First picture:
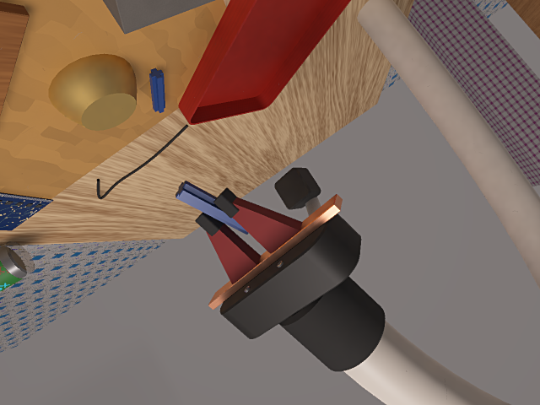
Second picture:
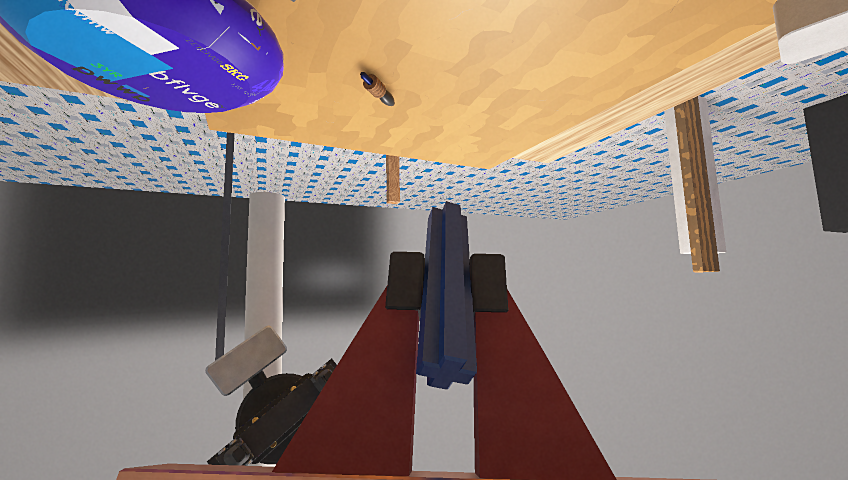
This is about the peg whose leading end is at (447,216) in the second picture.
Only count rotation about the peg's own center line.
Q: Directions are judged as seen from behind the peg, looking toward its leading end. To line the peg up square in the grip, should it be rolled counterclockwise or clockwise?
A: counterclockwise
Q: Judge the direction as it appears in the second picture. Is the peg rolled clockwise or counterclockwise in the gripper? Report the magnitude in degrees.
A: clockwise, 17 degrees
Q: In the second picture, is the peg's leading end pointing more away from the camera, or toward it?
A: away
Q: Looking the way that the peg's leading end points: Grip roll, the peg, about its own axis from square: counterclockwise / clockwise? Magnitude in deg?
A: clockwise, 17 degrees
